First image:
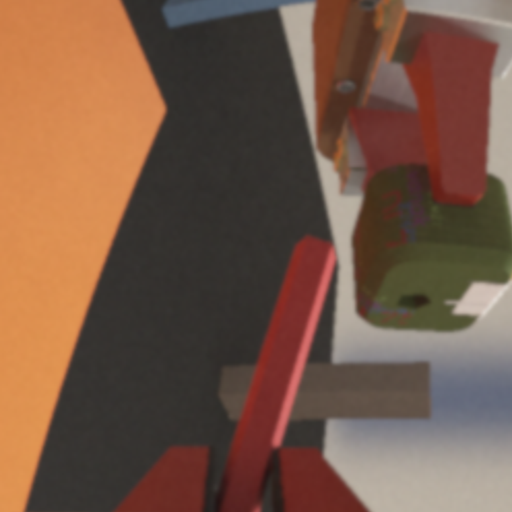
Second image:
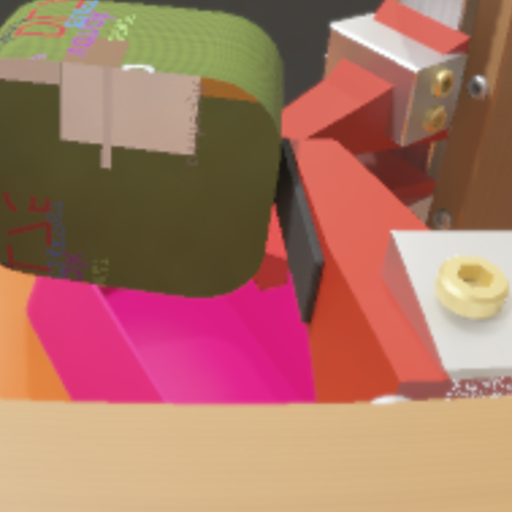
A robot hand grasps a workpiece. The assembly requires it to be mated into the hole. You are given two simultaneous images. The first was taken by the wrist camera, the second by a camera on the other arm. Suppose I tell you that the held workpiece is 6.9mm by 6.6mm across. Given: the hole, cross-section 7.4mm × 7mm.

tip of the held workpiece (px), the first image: x=317, y=246
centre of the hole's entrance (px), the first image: x=413, y=301
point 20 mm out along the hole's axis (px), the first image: x=421, y=395
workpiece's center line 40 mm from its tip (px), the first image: x=246, y=475
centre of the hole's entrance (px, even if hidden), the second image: x=131, y=128
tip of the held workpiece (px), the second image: x=269, y=271
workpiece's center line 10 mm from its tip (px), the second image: x=268, y=247
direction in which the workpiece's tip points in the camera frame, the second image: [-0.16, 0.27, -0.95]
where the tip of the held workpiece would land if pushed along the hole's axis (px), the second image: x=269, y=275
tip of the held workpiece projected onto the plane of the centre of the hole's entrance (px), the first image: x=317, y=241
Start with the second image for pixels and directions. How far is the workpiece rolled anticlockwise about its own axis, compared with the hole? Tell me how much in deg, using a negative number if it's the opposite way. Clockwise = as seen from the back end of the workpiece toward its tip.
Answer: -22.2
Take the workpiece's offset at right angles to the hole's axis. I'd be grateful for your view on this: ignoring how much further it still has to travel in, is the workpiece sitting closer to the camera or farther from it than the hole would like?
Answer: farther
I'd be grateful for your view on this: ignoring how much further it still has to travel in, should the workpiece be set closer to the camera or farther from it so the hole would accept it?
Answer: closer
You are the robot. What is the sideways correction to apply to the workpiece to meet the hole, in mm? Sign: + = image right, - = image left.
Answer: -22.7 mm
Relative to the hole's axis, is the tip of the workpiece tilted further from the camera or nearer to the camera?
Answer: nearer
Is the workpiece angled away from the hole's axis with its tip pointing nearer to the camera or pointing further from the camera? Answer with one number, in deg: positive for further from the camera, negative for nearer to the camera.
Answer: -16.6
